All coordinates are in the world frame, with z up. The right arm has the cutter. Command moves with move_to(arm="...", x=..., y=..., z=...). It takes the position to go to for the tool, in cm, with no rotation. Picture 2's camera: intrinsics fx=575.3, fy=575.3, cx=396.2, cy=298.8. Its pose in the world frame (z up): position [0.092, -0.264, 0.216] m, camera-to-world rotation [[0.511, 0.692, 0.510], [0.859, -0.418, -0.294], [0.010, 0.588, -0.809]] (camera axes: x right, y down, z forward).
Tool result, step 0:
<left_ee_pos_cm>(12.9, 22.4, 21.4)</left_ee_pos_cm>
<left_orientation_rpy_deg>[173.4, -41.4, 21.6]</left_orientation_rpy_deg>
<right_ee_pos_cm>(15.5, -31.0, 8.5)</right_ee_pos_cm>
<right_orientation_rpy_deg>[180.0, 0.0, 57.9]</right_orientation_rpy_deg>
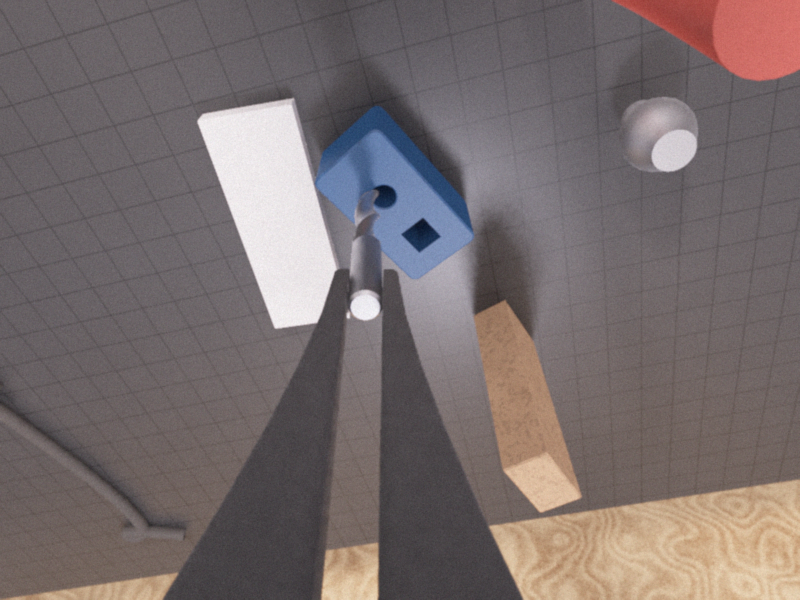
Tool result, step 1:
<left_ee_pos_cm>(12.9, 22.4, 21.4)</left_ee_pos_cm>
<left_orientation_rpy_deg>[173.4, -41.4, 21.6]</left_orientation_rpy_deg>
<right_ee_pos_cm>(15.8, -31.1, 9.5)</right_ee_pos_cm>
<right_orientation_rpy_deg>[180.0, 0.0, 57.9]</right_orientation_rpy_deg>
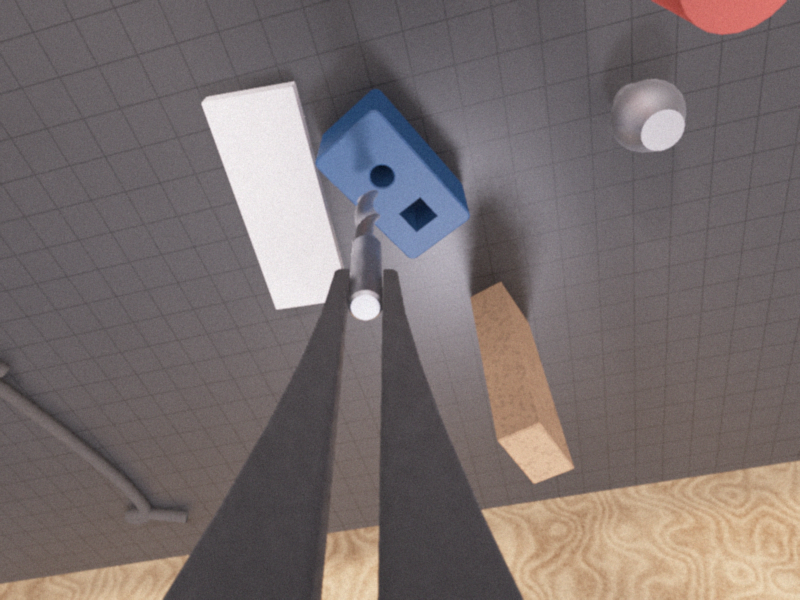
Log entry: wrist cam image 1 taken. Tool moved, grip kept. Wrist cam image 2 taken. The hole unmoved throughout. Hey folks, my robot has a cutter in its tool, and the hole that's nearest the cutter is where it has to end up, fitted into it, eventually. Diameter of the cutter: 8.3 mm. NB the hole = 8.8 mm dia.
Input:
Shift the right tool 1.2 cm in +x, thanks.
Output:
move_to(arm="right", x=17.0, y=-31.1, z=9.5)
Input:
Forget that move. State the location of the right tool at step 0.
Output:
(15.5, -31.0, 8.5)
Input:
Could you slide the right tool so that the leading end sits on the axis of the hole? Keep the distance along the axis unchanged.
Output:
move_to(arm="right", x=15.8, y=-30.6, z=9.5)
